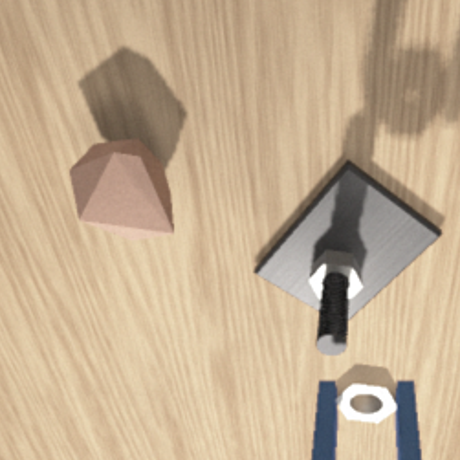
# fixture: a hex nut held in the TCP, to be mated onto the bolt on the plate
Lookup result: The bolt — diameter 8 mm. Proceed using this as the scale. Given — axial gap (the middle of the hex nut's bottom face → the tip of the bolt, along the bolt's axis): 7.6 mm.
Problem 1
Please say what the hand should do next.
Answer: Tilt the hex nut's back end 3 degrees to the right, pivoting on its leading end. Move the hex nut 9 mm to the left and 4 mm toward the viewer. Then guide it straight on.
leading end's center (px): [367, 382]
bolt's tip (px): [331, 345]
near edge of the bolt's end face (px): [331, 334]
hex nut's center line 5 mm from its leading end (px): [366, 398]
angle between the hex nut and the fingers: 8 degrees
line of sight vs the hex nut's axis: 49 degrees
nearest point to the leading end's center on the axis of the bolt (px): [330, 368]
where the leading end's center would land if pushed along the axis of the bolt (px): [367, 359]
